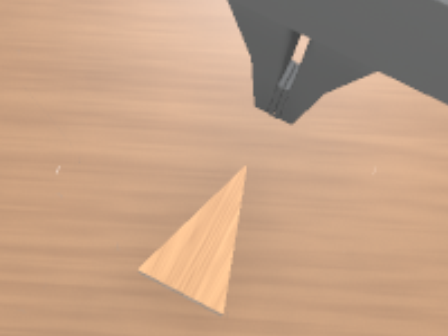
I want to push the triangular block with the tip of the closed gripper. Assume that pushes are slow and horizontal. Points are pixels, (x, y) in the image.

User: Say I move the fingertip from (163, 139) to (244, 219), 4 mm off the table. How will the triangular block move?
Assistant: It slides, and turns clockwise by about 40° (seen from above).
